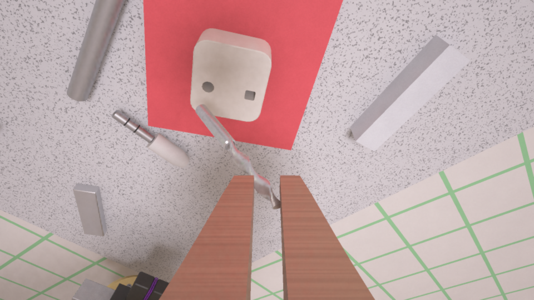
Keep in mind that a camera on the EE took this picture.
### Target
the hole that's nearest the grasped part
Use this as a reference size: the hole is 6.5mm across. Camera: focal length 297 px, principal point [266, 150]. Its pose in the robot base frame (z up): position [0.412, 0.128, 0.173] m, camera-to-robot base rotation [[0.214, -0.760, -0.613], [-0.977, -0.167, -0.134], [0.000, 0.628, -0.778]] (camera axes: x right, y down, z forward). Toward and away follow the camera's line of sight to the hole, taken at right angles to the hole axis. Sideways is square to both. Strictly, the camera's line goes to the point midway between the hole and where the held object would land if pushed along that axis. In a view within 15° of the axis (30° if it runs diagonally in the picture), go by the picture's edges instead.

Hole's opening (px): [207, 87]
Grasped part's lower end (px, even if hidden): [200, 108]
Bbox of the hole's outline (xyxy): [201, 81, 213, 92]
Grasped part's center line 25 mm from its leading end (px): [224, 138]
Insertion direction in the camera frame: [0.00, -0.63, 0.78]
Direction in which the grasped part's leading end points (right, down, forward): [-0.55, -0.61, 0.57]
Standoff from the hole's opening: 23.0 mm
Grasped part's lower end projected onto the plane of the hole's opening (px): [207, 87]

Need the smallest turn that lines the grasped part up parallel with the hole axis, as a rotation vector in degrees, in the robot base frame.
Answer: [-34, -1, 0]

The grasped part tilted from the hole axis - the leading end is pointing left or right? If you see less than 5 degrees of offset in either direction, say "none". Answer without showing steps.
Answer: Left

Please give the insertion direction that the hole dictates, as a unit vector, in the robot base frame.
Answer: [0.00, 0.00, -1.00]

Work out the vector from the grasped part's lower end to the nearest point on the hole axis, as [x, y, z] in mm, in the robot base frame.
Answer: [0.0, 0.0, 0.0]
